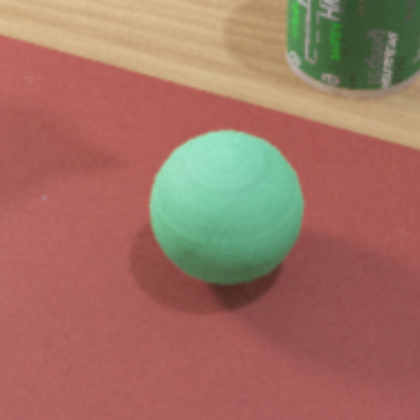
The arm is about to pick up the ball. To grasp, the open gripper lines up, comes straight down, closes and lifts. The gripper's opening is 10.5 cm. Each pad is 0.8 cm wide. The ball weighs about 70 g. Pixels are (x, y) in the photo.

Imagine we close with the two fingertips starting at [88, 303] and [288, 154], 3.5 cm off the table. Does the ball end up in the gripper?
Yes
